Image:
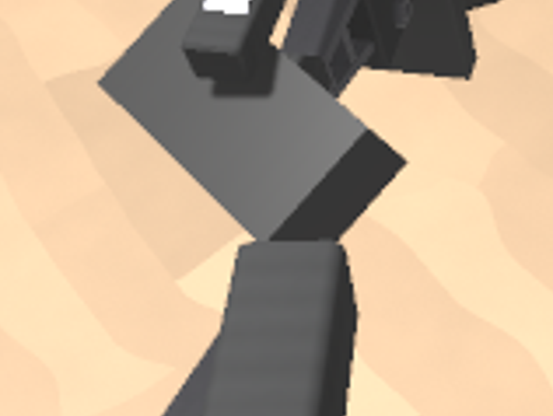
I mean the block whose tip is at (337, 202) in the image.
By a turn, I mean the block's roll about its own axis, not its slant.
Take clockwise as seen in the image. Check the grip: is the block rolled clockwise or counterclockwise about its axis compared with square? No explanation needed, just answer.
counterclockwise

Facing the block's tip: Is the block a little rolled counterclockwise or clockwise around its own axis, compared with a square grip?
counterclockwise
